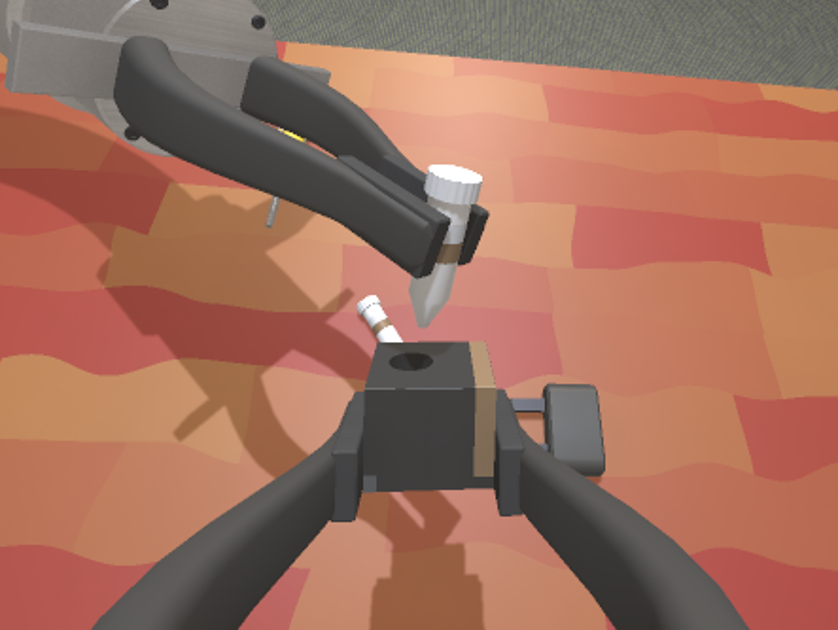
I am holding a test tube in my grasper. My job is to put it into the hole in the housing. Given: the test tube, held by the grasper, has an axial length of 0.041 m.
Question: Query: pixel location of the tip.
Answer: x=422, y=325

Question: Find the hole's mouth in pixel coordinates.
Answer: x=411, y=361

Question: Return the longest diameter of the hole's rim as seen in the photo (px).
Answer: 44

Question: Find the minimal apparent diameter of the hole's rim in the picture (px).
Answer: 18

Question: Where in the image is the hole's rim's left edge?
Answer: x=388, y=361

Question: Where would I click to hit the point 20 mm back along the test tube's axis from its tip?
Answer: x=437, y=255

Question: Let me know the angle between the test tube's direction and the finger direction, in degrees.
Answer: 83

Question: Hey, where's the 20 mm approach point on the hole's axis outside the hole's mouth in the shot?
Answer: x=412, y=286

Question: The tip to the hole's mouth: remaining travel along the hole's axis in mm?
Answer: 10.4 mm

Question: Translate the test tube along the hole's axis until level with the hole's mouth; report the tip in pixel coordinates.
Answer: x=421, y=364

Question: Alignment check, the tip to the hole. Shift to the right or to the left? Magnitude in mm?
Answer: 2.7 mm left

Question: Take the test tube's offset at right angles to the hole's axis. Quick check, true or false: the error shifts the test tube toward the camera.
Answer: True

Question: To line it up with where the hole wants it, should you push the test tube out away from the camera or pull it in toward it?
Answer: Push out

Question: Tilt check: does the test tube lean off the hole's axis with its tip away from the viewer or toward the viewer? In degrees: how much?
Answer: 12° away

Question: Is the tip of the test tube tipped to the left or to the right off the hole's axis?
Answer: Left
